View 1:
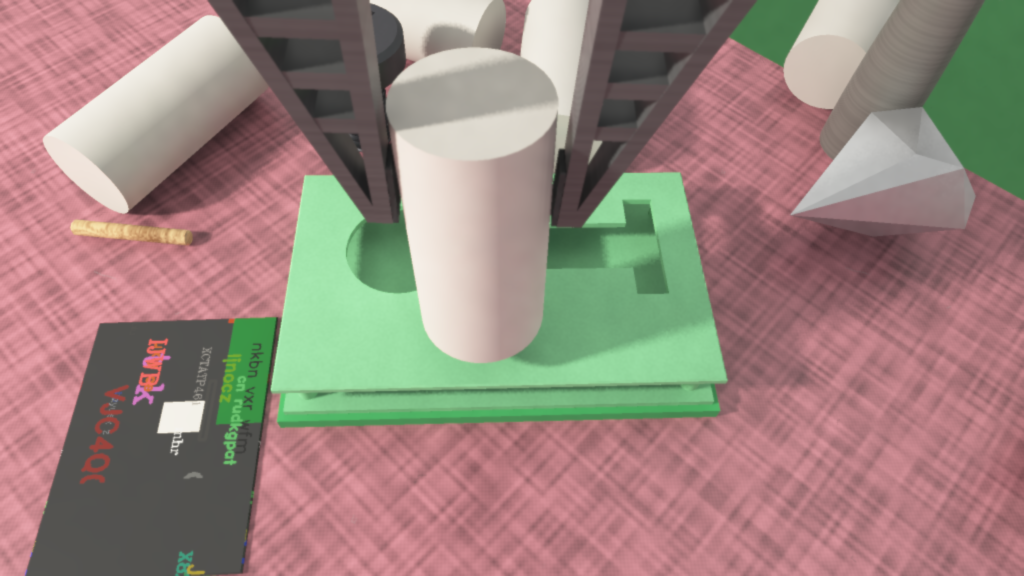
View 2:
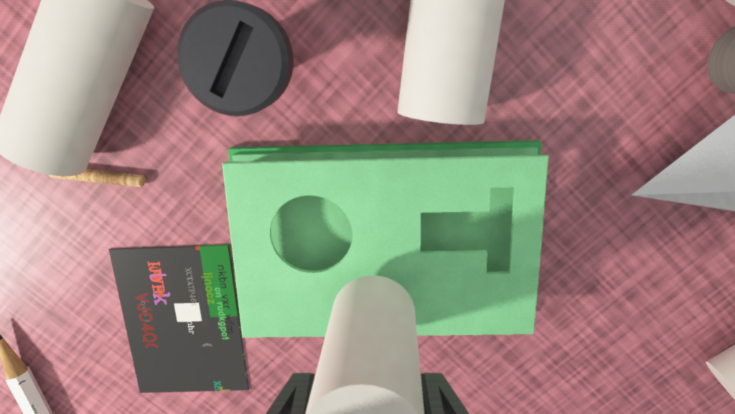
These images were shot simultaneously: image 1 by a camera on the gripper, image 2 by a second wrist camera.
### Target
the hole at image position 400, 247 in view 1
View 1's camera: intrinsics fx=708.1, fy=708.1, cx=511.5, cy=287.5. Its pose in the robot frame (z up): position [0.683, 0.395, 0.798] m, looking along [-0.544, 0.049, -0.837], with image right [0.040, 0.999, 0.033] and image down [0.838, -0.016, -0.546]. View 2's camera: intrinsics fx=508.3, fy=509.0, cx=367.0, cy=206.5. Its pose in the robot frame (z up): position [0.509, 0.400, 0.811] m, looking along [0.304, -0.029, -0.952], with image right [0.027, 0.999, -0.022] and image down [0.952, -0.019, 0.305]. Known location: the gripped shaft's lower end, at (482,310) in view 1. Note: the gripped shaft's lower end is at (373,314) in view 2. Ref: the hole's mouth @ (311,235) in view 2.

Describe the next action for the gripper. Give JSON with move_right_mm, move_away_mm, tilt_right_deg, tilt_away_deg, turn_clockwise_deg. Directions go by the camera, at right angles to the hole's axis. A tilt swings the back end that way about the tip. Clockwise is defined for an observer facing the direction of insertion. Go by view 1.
{"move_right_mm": -18.7, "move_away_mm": 27.5, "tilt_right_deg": 1, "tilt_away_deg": -3, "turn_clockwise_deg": 0}
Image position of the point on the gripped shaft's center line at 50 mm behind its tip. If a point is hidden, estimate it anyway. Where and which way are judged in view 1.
(474,152)
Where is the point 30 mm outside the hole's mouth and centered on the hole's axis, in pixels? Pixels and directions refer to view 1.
(387,170)
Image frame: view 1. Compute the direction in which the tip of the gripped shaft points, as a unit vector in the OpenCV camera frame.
[-0.01, 0.59, 0.81]
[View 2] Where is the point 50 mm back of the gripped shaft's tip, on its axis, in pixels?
(366,406)
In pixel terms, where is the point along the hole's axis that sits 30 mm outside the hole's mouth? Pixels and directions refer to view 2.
(297,272)
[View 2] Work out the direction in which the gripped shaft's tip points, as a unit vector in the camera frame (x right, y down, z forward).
[0.05, -0.26, 0.97]
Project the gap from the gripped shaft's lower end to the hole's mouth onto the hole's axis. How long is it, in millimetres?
9.5 mm
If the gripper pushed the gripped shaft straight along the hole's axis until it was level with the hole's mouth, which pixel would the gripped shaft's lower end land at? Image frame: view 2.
(373,300)
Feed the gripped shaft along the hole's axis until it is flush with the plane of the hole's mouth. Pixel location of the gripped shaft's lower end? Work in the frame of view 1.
(482,330)
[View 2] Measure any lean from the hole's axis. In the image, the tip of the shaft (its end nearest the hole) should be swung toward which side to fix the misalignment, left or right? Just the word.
left
